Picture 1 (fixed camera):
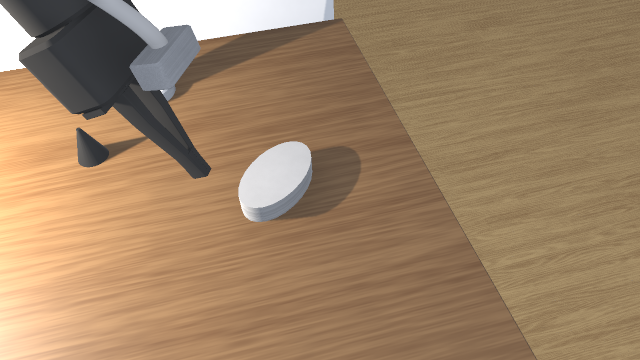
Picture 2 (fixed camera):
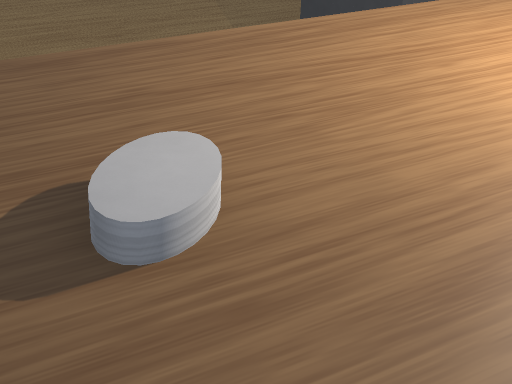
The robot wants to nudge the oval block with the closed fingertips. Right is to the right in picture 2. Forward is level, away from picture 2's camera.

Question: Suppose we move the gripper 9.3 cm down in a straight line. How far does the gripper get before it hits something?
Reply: All the way
